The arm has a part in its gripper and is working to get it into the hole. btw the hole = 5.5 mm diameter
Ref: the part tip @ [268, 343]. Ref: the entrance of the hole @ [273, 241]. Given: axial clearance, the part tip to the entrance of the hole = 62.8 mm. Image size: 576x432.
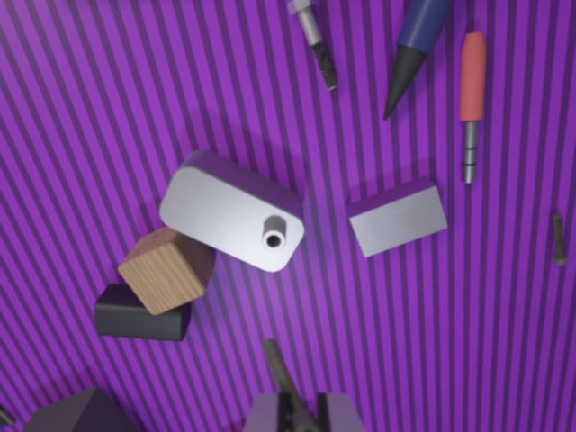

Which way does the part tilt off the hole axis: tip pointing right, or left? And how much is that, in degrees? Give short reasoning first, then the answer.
Tip at [268, 343]
20 mm back along its center line: [293, 404]
If it were straight, that would be at [264, 409]
The difference has a component of 28.8 px right
At about 4.63 px/mm, that's 28.8 / 4.63 = 6.2 mm
Its tail end leans asin(6.2 / 20) = 18° that way, so its tip points left
=> Left, 18°

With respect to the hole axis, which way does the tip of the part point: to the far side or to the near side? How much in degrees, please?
Far side, 3°

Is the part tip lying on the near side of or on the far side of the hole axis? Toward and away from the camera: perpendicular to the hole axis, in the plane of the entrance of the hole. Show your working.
Tip at [268, 343], hole at [273, 241]
Gap along the axis ≈ 62.8 mm
Pushed straight in, it lands at [275, 237]
Its miss has a component of 4.7 px to the near side
Scale that way ≈ 2.16 px/mm
Offset = 4.7 / 2.16 = 2.2 mm
=> Near side
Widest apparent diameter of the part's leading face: 15 px
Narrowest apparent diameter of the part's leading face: 11 px
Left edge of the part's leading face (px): [261, 345]
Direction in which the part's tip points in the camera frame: [-0.31, -0.36, 0.88]
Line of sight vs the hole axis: 27°
